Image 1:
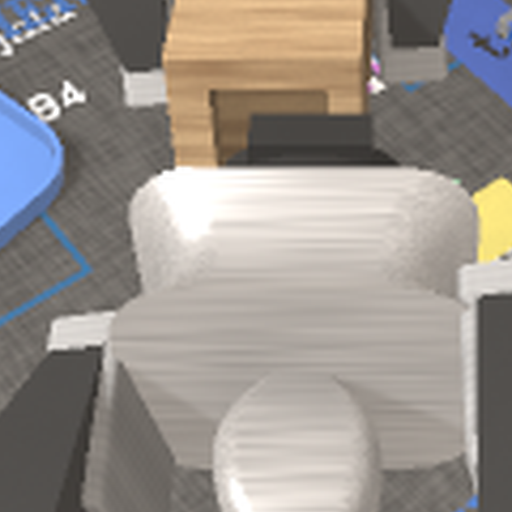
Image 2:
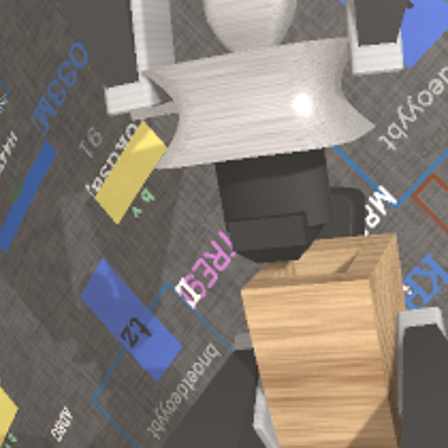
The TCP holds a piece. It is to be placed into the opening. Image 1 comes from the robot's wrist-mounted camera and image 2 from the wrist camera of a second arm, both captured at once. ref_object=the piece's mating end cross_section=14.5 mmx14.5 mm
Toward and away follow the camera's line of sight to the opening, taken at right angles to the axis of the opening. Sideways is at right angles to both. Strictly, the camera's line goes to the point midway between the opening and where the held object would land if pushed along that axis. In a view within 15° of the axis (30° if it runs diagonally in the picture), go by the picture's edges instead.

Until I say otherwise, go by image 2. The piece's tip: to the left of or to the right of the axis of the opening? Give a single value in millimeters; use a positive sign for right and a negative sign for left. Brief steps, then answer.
Tip at [284, 254], opening at [317, 262]
Gap along the axis ≈ 2.7 mm
Pushed straight in, it lands at [286, 268]
Its miss has a component of 31.4 px left
Scale that way ≈ 5.16 px/mm
Offset = 31.4 / 5.16 = 6.1 mm
Answer: -6.1
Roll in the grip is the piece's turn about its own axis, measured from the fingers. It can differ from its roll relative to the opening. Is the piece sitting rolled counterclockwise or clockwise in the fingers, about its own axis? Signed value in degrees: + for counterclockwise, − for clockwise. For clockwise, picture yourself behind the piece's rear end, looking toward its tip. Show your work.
Across its tip, its midline runs from [264, 256] to [304, 253]
Square in the fingers, that would run from [263, 257] to [305, 251]
So it's rolled about 11° clockwise
Answer: -11
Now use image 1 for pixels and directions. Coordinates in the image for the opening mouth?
[271, 136]
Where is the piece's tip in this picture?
[315, 139]
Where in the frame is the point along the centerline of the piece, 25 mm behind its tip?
[305, 291]
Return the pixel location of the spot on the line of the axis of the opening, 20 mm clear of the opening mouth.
[258, 252]
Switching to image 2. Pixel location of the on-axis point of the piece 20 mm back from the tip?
[267, 150]
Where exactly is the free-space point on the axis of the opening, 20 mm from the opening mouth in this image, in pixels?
[302, 159]
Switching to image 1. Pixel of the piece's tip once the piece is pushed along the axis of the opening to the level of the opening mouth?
[316, 124]
